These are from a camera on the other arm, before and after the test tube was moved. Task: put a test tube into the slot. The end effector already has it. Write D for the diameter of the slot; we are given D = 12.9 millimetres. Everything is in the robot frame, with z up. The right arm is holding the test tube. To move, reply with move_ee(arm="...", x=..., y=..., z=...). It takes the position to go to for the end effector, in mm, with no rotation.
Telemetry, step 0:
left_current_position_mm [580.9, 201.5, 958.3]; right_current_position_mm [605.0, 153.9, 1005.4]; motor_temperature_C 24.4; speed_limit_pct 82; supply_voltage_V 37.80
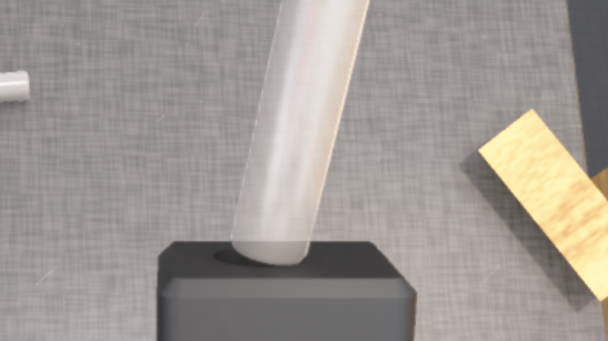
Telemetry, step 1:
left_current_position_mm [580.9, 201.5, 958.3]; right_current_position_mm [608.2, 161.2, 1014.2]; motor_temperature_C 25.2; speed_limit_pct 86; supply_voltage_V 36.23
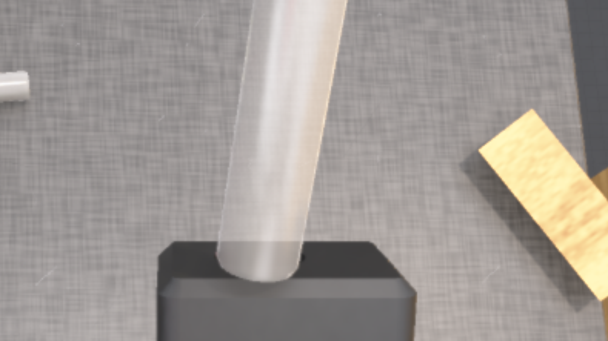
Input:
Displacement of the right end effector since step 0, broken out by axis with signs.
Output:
[3.2, 7.3, 8.8]
